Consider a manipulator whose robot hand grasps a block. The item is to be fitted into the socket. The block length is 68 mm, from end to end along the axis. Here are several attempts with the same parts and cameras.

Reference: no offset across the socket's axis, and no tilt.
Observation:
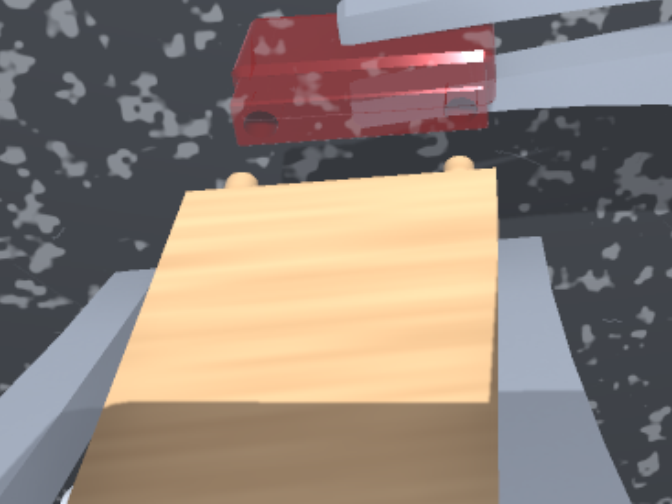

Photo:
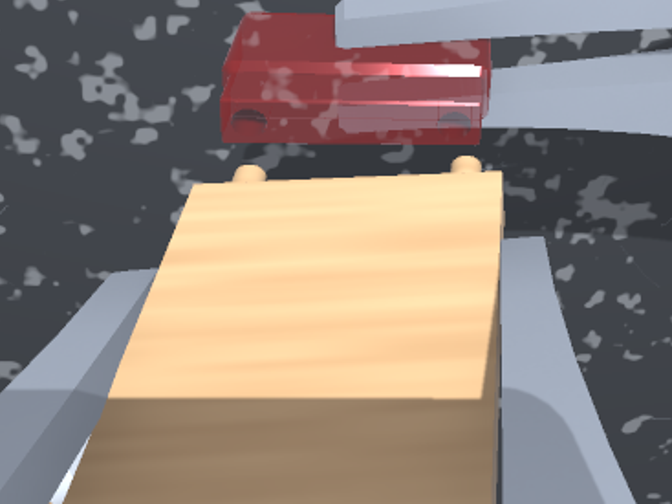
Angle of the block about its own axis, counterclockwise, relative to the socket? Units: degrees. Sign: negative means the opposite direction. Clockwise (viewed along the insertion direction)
+6.1
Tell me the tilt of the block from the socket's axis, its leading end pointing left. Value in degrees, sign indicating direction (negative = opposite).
-2.0
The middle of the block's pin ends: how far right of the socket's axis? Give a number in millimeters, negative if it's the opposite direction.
+2.2
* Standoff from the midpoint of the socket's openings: 10.1 mm

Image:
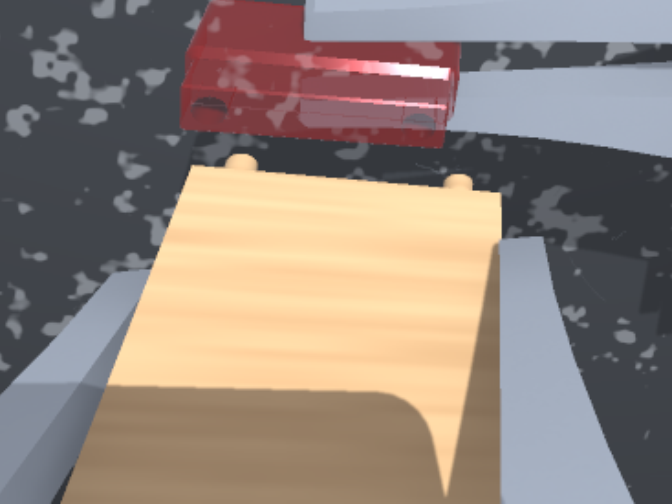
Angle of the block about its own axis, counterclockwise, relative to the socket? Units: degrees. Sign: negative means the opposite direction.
-1.8
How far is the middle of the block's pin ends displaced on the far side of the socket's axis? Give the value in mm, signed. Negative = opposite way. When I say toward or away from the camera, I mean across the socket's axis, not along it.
+1.7
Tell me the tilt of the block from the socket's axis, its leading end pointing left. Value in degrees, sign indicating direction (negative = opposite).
0.0
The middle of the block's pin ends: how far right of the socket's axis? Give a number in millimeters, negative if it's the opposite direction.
+7.3
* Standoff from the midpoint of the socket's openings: 9.1 mm

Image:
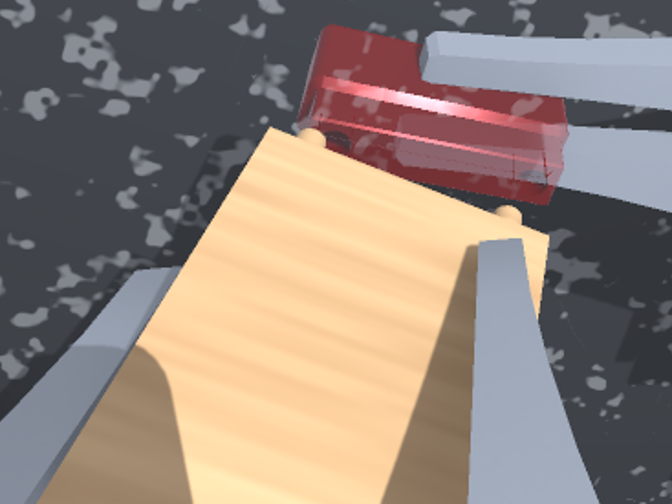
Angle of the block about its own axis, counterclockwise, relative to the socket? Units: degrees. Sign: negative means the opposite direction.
-3.0
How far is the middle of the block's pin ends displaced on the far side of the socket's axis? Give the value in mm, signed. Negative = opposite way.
-1.0
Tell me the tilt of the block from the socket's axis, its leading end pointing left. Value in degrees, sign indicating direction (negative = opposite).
-10.9
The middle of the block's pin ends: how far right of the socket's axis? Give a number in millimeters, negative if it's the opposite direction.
-3.6
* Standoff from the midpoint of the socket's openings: 3.8 mm

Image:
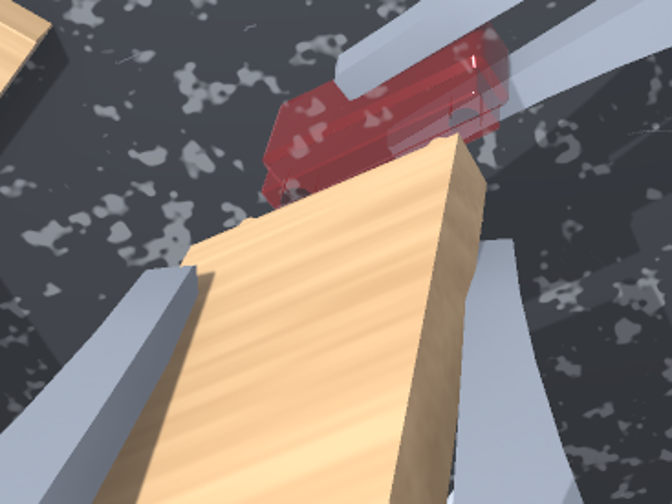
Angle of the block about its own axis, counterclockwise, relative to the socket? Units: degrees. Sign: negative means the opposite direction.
-2.3
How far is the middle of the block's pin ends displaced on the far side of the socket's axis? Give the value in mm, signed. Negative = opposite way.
-4.6
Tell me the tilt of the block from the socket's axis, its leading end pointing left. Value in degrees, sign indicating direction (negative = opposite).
-5.0
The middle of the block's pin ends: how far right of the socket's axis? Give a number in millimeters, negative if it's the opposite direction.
-4.4
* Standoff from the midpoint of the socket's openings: 12.2 mm

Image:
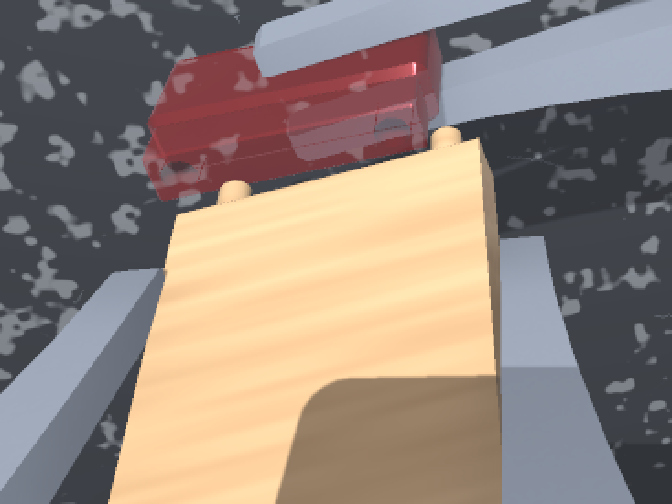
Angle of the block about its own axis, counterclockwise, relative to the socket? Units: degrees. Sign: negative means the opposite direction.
+2.3
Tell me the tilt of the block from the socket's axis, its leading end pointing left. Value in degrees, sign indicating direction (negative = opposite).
+5.5
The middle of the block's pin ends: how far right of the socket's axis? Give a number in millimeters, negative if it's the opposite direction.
+8.4
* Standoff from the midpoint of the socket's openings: 1.1 mm

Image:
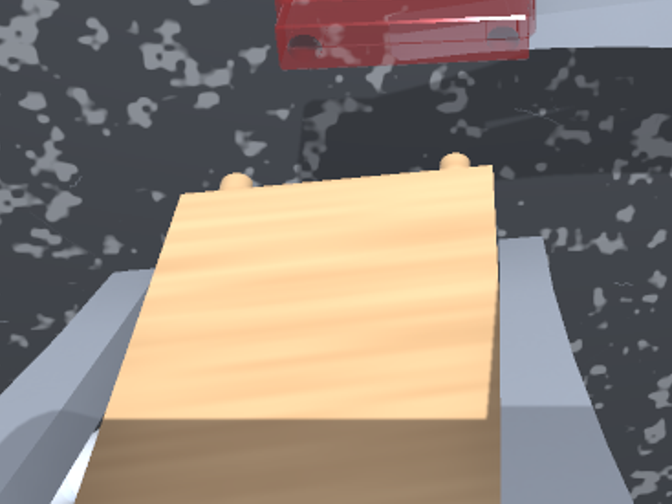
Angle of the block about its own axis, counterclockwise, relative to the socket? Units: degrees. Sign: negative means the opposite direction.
+1.3
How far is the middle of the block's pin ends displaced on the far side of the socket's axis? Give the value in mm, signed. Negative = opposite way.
+12.2
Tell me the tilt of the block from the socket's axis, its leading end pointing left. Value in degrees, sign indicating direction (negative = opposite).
+1.5
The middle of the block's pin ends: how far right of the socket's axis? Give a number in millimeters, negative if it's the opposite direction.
-6.0
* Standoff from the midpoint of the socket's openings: 17.7 mm

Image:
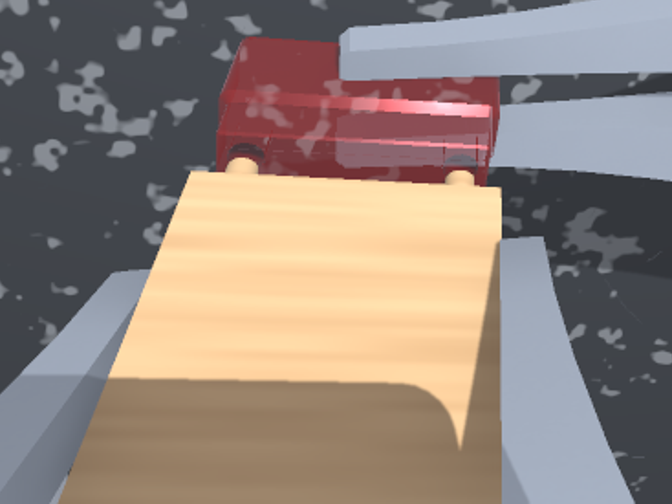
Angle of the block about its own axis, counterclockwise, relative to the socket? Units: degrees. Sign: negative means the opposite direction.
0.0
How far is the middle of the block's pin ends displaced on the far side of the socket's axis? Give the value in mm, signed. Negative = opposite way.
+0.4
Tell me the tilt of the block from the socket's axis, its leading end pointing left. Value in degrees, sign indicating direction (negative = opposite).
-0.5
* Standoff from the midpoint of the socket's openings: 1.8 mm
